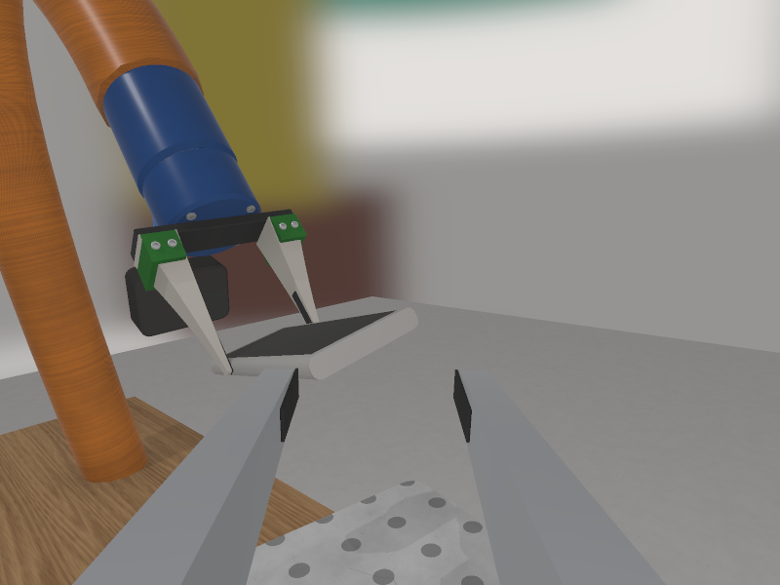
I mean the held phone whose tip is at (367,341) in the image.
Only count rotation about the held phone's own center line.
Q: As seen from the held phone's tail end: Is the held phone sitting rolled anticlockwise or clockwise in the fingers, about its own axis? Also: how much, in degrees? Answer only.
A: 8° clockwise
